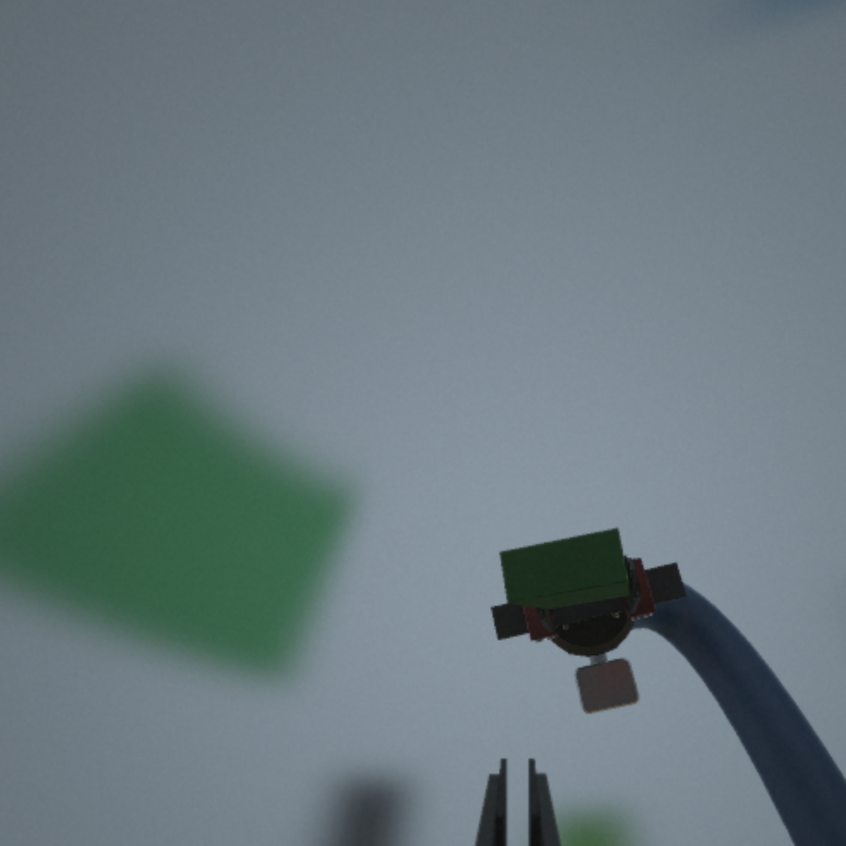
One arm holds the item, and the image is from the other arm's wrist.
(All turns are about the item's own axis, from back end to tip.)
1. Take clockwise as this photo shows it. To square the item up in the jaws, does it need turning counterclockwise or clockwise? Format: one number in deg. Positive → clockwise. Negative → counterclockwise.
-4
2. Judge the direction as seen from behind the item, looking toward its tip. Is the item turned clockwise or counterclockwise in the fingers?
counterclockwise
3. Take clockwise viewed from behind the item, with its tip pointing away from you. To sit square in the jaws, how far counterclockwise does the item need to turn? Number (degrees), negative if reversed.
-4
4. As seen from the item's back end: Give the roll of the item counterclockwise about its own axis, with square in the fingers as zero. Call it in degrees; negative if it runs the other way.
4
